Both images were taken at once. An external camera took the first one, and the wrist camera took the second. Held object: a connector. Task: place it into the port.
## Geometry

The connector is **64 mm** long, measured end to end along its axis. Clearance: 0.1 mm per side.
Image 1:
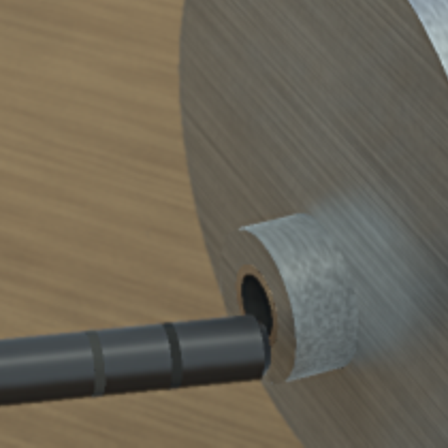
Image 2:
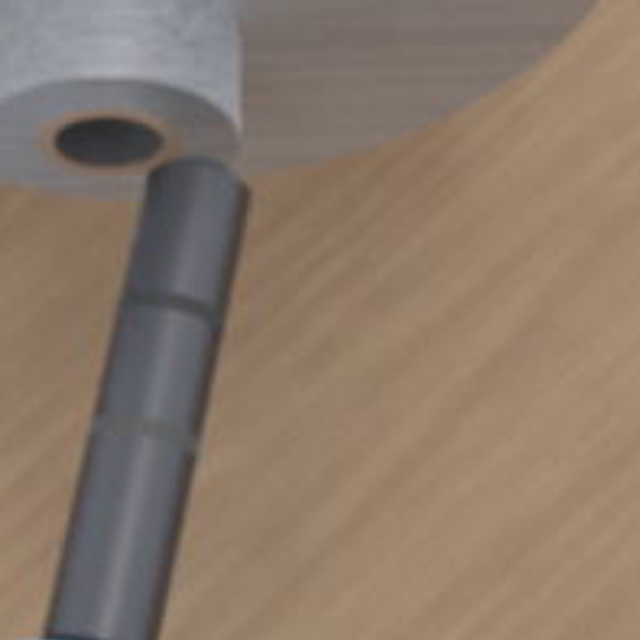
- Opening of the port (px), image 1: (256, 306)
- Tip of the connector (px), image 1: (264, 346)
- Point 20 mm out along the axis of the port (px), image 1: (72, 353)
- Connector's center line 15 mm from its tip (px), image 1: (112, 361)
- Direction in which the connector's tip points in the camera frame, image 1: [0.99, -0.08, 0.11]
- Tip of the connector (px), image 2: (202, 174)
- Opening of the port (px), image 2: (108, 142)
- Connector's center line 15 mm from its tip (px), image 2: (150, 410)
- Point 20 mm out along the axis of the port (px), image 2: (106, 464)
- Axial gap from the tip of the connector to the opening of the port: 2.2 mm
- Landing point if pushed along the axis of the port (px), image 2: (202, 140)
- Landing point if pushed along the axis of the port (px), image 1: (284, 341)

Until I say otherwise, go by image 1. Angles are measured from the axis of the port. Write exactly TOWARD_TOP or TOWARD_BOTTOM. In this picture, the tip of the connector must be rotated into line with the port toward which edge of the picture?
TOWARD_TOP

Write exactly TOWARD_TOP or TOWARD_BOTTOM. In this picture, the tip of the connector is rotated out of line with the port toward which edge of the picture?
TOWARD_BOTTOM

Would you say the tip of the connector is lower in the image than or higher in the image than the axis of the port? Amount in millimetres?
Lower, 3.9 mm

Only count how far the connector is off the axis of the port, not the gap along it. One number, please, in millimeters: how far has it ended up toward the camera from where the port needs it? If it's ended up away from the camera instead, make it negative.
+3.9 mm

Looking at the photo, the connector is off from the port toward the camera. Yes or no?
Yes

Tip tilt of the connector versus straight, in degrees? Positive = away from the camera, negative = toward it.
-8°
